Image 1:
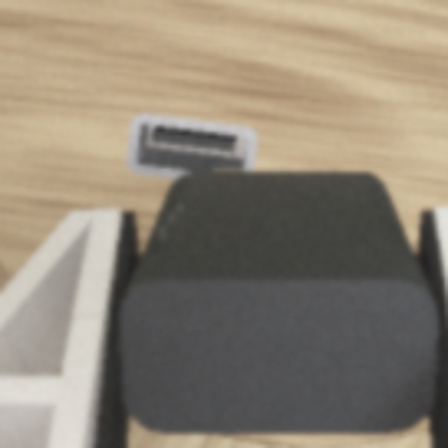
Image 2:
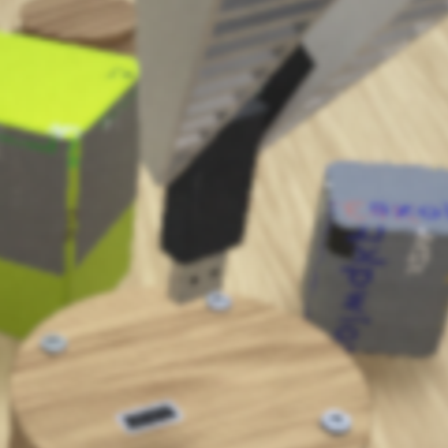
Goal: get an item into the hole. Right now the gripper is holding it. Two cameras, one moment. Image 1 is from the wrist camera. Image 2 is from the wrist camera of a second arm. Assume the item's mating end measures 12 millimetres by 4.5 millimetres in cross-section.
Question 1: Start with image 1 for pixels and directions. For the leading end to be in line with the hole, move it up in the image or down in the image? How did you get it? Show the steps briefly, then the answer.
Leading end at (277, 193), hole at (191, 150)
Gap along the axis ≈ 29.5 mm
Pushed straight in, it lands at (277, 137)
Its miss has a component of 13.5 px up in the image
Scale that way ≈ 8.63 px/mm
Offset = 13.5 / 8.63 = 1.6 mm
Answer: Down

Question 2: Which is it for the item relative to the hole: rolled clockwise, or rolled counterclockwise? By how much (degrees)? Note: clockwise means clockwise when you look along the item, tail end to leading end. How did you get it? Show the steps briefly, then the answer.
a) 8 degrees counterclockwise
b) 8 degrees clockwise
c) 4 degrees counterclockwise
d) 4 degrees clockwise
Across its leading end, its midline runs from (210, 193) to (344, 193)
Matched to the hole, that would run from (211, 184) to (343, 202)
So it's rolled about 8° counterclockwise
Answer: a
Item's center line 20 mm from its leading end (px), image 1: (278, 252)
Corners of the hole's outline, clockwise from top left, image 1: (140, 122), (248, 136), (243, 178), (135, 164)
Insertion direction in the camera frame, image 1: [0.02, -0.35, 0.94]
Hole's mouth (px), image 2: (149, 417)
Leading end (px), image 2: (194, 294)
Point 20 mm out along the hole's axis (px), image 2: (157, 347)
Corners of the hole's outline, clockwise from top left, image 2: (120, 417), (168, 404), (179, 416), (130, 430)
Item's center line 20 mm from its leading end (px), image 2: (205, 212)
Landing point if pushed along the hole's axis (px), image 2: (180, 399)
